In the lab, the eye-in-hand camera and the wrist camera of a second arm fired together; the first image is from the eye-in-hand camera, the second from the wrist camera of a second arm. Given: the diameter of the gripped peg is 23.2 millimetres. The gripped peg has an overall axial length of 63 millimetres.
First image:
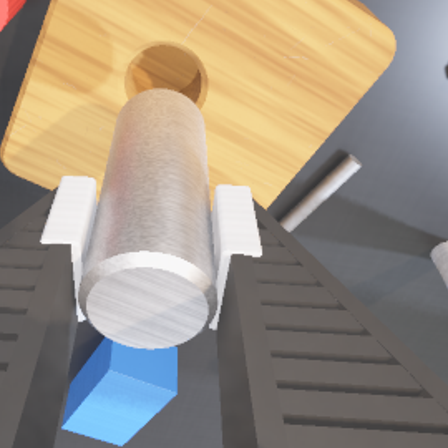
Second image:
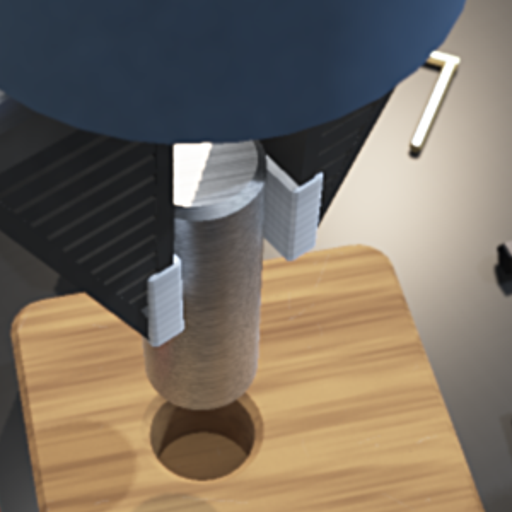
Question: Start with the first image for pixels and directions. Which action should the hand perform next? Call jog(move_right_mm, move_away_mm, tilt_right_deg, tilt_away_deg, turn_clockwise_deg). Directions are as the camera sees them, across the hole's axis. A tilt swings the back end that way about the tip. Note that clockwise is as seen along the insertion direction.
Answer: jog(-0.1, 0.0, 0, 0, 0)
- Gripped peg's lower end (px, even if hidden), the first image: (160, 129)
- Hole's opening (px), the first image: (162, 87)
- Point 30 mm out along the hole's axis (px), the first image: (159, 134)
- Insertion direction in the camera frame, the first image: [0.05, -0.66, 0.75]
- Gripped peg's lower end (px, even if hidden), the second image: (201, 364)
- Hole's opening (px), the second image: (202, 429)
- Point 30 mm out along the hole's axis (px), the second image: (200, 357)
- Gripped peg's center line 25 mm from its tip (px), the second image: (199, 294)
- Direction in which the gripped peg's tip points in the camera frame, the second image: [0.02, 0.54, 0.84]
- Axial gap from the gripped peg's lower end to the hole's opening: 26.8 mm
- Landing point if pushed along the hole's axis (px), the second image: (202, 429)
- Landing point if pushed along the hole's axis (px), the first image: (163, 87)
